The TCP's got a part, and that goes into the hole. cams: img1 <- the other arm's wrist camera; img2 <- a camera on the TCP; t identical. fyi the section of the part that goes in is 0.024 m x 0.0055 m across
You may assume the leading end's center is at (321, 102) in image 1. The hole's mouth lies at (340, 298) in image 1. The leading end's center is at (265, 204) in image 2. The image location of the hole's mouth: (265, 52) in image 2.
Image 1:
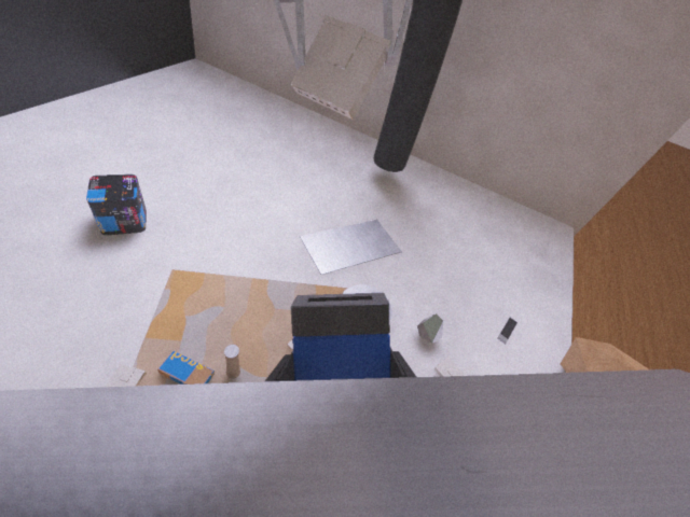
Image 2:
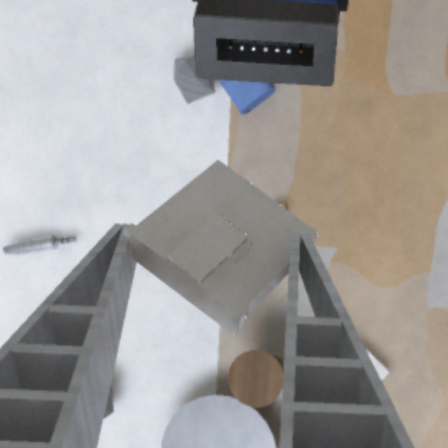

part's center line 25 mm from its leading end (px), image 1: (357, 35)
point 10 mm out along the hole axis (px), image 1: (339, 273)
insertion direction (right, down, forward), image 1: [0.04, 0.99, 0.12]
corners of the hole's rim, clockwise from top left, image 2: (216, 37), (314, 44), (313, 66), (216, 60)
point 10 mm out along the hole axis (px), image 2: (263, 71)
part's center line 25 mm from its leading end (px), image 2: (182, 279)
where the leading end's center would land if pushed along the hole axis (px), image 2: (280, 33)
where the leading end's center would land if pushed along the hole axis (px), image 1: (329, 302)

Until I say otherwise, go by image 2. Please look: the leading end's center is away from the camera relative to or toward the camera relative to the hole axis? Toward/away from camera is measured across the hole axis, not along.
toward

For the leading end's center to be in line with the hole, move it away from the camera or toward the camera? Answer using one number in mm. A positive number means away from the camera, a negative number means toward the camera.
5.5

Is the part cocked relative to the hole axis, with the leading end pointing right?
yes

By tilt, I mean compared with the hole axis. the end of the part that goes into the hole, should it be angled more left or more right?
left

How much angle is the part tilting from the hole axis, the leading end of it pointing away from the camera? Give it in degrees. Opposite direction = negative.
-5

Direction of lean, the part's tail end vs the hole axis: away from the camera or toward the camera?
away

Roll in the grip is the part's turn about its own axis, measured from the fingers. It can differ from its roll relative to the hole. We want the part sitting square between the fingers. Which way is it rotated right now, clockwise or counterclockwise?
Right now it's rotated clockwise, by 15°.

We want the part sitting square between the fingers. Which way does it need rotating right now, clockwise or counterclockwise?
It needs rotating counterclockwise, by 15°.

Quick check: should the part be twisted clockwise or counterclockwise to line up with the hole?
counterclockwise

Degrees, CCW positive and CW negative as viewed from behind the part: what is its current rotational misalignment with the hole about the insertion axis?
-16°

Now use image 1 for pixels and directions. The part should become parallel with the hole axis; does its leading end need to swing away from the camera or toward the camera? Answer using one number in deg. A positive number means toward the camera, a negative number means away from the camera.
-2

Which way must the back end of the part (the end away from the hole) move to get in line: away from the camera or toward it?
Toward it
